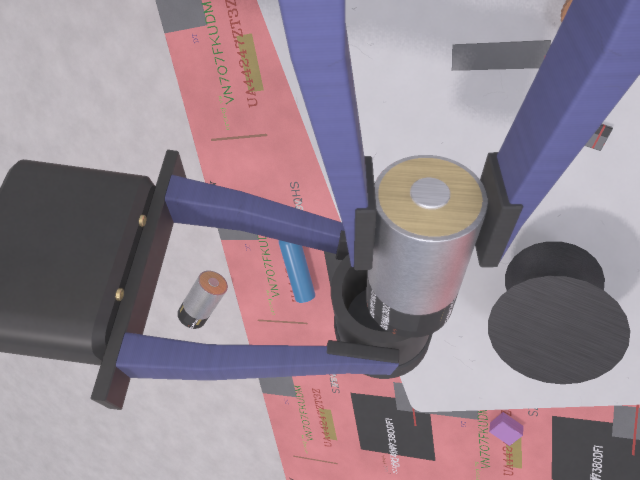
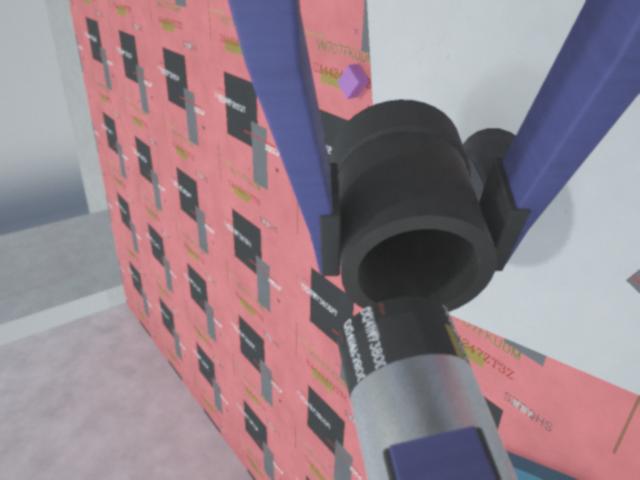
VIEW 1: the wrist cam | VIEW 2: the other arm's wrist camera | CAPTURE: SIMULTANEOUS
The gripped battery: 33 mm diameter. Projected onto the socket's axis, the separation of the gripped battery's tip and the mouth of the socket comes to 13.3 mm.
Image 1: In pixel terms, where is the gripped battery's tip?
(409, 298)
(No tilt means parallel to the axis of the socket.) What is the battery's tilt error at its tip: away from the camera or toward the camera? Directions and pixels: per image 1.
The tip is off by 9° toward the camera.
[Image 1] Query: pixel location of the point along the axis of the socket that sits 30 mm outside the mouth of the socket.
(385, 259)
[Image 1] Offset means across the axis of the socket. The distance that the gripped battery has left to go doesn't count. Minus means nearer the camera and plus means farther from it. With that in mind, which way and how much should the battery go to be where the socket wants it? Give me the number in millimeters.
+7.6 mm
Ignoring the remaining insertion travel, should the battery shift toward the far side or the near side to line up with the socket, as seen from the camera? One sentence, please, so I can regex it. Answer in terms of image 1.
It should shift toward the far side.
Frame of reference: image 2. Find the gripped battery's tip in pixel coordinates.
(393, 331)
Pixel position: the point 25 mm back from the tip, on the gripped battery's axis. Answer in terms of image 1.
(416, 262)
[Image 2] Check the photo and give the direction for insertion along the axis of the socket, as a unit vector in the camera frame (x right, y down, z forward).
[-0.02, -0.70, 0.71]
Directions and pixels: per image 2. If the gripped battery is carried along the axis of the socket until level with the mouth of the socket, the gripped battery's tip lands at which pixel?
(388, 295)
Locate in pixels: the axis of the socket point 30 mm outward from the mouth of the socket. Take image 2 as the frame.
(435, 362)
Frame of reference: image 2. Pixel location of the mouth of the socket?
(418, 273)
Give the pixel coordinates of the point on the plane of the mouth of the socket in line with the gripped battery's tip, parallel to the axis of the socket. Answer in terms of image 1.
(407, 310)
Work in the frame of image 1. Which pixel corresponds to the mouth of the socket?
(384, 290)
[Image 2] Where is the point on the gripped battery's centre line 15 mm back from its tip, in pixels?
(408, 378)
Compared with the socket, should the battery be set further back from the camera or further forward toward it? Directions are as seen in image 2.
Further forward
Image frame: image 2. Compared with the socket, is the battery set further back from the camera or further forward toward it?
Further back
